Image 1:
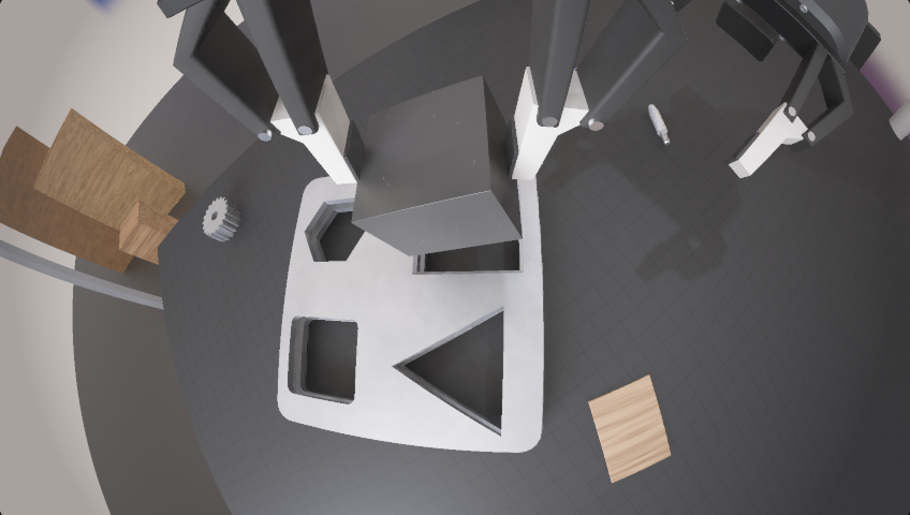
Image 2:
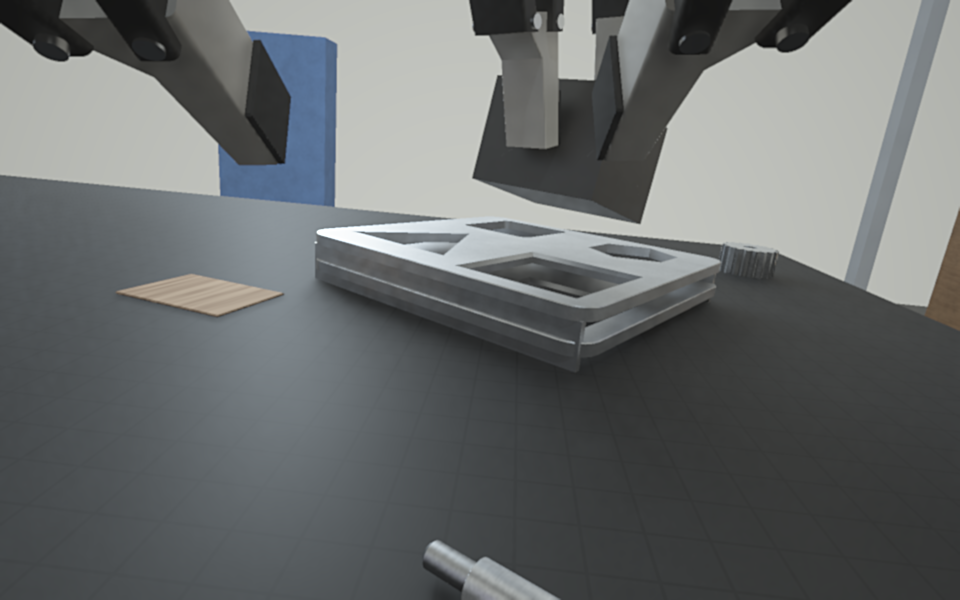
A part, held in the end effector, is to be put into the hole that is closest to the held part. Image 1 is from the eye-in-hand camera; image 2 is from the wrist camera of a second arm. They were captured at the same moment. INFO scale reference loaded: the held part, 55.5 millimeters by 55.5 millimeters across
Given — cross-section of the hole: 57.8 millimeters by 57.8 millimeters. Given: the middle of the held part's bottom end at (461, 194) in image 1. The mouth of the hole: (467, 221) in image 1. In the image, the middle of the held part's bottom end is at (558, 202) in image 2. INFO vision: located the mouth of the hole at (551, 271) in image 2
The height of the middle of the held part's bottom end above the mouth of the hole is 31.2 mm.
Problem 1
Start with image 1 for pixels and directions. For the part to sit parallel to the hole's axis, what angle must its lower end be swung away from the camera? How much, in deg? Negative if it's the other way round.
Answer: 6
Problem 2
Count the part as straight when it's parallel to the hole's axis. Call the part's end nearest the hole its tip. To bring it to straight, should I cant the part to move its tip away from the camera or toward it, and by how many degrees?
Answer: Tip away from the camera, 6°
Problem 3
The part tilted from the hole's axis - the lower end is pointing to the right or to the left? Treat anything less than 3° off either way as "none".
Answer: Right
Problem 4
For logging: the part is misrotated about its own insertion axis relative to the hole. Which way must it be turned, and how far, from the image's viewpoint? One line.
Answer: clockwise 2 degrees
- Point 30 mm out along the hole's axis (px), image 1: (457, 197)
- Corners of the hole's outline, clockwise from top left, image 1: (422, 181), (516, 174), (520, 269), (415, 271)
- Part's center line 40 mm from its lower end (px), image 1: (421, 148)
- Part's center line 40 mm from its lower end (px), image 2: (583, 109)
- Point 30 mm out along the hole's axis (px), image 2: (559, 204)
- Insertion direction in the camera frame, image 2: [-0.09, 0.96, 0.28]
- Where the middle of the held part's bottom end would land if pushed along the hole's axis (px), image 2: (550, 272)
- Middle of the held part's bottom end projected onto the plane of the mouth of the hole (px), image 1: (471, 219)
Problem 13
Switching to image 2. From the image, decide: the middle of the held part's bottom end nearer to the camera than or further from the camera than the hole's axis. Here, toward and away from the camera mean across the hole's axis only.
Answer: Nearer
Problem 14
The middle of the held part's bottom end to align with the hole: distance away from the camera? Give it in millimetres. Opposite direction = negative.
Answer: 2.1
